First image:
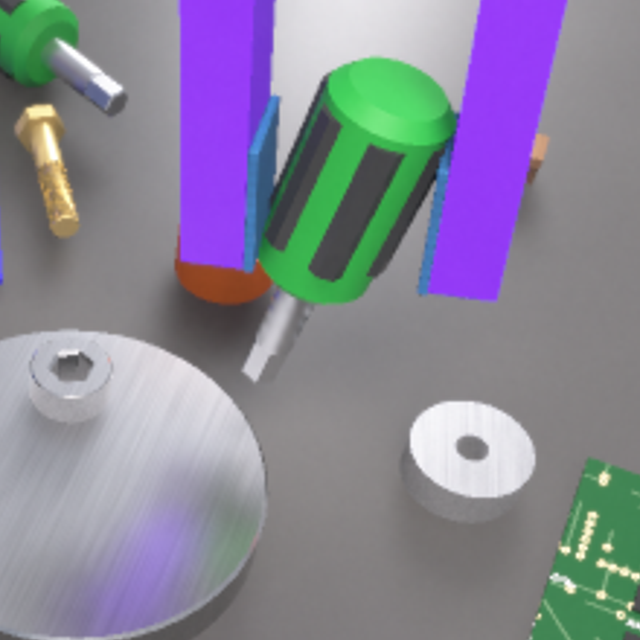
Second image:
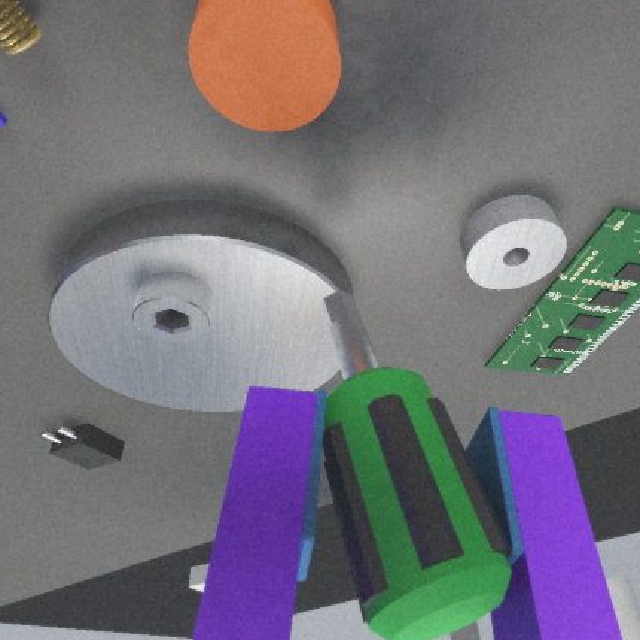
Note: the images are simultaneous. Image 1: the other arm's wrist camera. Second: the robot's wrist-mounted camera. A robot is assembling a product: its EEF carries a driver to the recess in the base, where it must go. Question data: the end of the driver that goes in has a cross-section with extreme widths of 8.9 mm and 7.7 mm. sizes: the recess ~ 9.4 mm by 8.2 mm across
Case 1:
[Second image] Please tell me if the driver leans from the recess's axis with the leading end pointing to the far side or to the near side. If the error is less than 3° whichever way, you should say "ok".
Far side
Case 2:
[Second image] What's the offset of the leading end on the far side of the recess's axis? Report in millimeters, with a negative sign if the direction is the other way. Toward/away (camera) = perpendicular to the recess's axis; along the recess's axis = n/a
-13.3
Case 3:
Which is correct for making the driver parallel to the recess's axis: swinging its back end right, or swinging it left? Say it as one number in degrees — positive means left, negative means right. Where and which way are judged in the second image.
10
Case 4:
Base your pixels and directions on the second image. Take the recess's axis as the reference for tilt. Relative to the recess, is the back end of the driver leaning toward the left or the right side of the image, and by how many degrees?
Toward the right side, 10 degrees
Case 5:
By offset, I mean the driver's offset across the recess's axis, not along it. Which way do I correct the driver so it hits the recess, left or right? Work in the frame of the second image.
left
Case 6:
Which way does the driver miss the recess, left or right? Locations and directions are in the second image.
right
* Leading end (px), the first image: (258, 372)
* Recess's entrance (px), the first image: (71, 365)
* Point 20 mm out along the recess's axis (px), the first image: (73, 305)
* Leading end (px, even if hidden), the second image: (336, 301)
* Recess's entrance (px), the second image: (171, 321)
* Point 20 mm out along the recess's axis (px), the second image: (159, 388)
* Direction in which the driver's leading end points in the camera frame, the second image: [-0.30, -0.67, 0.68]
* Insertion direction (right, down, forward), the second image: [-0.11, -0.76, 0.64]
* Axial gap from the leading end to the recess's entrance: 1.0 mm
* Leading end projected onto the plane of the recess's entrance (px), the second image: (336, 298)
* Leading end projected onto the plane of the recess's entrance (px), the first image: (258, 374)
